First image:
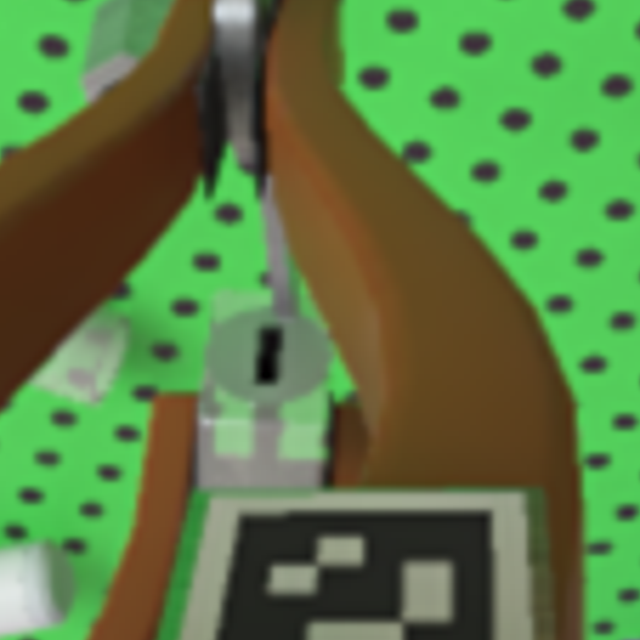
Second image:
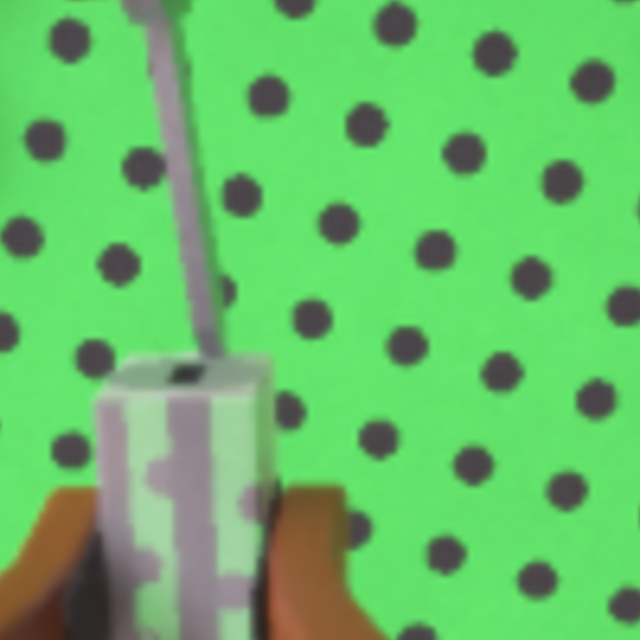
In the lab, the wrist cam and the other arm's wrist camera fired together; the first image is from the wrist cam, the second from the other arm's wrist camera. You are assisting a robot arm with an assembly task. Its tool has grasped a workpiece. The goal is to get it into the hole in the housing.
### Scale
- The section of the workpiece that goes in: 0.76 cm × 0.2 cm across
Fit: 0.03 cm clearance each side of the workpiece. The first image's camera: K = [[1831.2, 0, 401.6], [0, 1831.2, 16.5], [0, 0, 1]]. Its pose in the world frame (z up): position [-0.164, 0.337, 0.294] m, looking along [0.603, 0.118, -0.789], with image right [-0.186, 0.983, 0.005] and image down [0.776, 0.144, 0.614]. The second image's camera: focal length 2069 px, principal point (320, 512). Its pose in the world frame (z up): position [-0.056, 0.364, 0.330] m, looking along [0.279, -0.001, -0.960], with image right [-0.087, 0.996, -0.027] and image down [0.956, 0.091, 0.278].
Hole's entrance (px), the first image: (268, 354)
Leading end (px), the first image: (289, 311)
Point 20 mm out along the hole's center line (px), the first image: (273, 215)
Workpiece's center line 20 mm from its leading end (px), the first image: (273, 173)
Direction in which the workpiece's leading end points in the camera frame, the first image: [0.04, 0.79, 0.61]
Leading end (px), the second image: (215, 356)
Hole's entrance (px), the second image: (187, 374)
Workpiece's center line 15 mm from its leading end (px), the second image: (188, 180)
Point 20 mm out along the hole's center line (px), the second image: (174, 128)
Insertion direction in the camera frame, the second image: [0.03, 0.96, 0.27]
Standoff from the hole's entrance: 0.3 mm
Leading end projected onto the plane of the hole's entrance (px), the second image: (215, 359)
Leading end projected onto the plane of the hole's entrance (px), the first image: (289, 312)

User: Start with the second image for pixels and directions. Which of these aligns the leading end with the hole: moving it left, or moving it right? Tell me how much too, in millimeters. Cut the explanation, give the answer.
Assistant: 2.5 mm left

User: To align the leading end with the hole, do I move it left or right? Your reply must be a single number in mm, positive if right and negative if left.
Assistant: -2.5

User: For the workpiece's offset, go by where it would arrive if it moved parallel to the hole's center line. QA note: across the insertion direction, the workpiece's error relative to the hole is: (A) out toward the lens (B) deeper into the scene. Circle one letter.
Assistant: B

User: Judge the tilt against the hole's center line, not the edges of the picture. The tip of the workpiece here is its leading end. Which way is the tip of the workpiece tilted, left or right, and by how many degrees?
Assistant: Right, 6 degrees

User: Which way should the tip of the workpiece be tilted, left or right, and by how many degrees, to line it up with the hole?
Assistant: Left, 6 degrees

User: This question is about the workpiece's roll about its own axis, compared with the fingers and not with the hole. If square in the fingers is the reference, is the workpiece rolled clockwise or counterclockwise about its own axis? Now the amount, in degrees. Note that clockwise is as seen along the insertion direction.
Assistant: 2° clockwise
